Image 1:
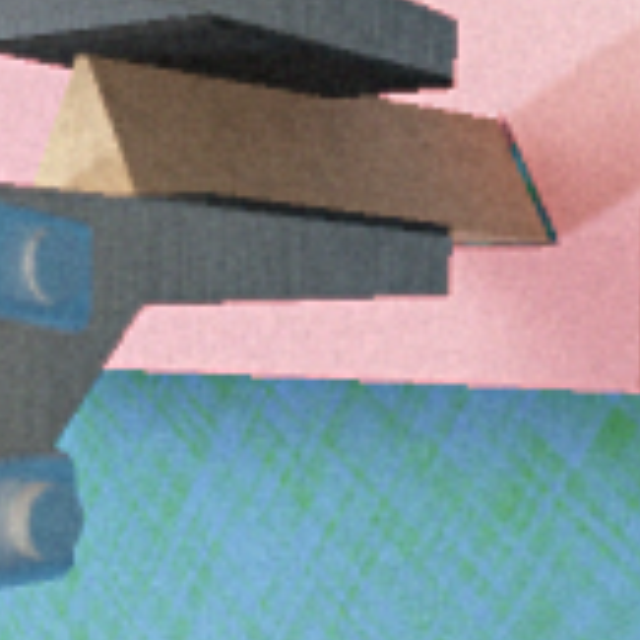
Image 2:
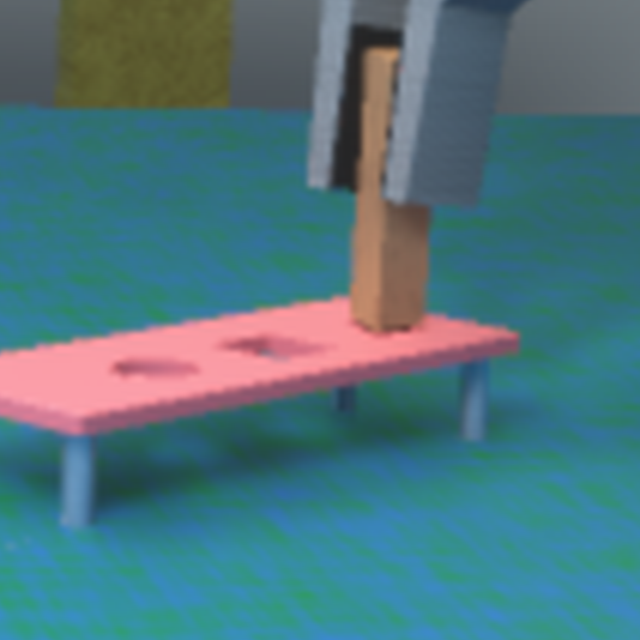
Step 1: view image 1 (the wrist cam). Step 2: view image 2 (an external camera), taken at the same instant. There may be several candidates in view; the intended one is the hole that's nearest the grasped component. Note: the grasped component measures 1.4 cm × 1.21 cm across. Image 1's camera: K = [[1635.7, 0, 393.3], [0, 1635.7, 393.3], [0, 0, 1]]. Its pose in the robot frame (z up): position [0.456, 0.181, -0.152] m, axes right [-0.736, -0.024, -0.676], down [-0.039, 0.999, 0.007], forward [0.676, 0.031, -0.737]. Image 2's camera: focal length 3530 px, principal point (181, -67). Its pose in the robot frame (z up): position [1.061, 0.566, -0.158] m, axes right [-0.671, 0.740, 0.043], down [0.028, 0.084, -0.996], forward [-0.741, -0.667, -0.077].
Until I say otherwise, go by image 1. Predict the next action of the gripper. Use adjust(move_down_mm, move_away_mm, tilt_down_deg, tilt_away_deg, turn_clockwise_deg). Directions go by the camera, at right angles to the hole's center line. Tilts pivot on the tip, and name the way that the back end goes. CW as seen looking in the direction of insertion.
adjust(0.0, -0.1, 0, 0, 0)
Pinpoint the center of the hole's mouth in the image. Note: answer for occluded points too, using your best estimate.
(499, 201)
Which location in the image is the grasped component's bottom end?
(493, 201)
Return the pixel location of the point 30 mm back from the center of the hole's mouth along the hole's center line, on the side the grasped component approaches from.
(277, 173)
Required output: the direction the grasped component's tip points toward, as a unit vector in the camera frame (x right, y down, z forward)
[0.67, -0.01, 0.74]
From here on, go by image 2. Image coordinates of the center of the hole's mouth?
(384, 327)
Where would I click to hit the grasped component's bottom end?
(383, 323)
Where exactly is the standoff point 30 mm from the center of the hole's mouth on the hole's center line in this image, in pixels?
(391, 165)
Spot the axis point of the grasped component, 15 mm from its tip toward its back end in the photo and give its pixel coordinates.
(388, 243)
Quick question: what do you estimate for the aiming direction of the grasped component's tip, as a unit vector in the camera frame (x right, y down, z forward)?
[-0.05, 1.00, 0.08]
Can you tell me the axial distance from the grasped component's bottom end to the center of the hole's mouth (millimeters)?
0.7
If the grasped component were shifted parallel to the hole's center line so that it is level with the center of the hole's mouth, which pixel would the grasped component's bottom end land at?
(383, 327)
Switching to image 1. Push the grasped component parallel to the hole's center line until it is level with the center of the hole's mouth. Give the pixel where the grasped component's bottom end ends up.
(498, 201)
